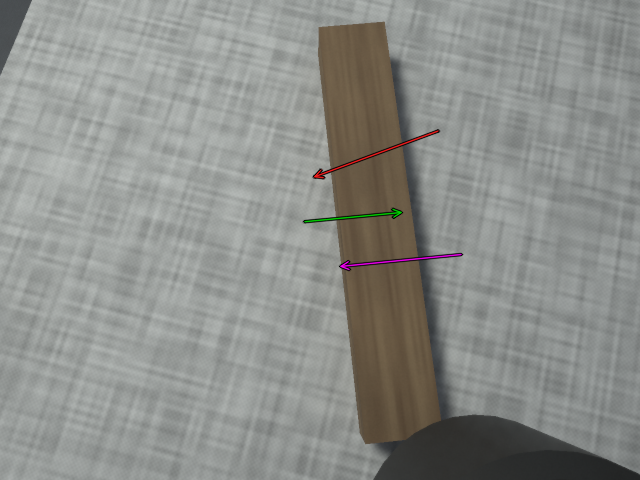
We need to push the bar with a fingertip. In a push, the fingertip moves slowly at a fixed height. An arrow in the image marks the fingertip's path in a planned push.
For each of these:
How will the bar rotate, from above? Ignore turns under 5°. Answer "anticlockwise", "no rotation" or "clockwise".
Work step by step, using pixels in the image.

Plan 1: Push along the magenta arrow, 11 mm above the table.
Center of mass: [372, 221]
Path: [461, 254] to [341, 266]
Looking along the push, its line passes 20 mm left of the center of mass.
Pushing on the left turns it clockwise.
Answer: clockwise
